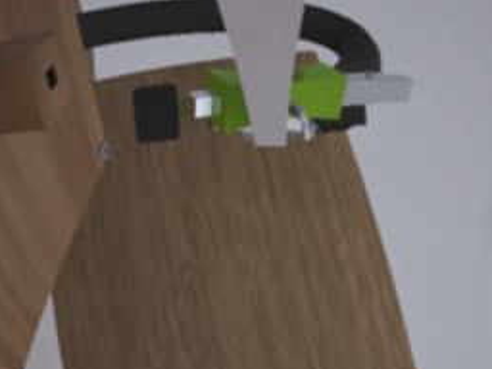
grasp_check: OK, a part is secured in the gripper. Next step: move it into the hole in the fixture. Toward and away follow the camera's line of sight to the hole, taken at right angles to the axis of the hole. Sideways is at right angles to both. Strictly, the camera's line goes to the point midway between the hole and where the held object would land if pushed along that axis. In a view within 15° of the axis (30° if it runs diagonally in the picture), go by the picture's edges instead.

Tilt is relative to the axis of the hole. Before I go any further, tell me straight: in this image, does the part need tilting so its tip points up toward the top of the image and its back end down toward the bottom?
Yes
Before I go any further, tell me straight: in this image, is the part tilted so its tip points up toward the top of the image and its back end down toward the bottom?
No
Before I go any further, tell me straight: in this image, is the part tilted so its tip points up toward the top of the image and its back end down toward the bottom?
No
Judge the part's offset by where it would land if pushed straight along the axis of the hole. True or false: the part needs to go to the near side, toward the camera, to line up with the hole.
True
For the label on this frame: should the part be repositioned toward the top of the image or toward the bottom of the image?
Top
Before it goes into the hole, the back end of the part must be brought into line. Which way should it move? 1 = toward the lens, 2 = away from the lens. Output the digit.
1
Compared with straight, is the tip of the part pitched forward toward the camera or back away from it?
The tip is pitched forward toward the camera.
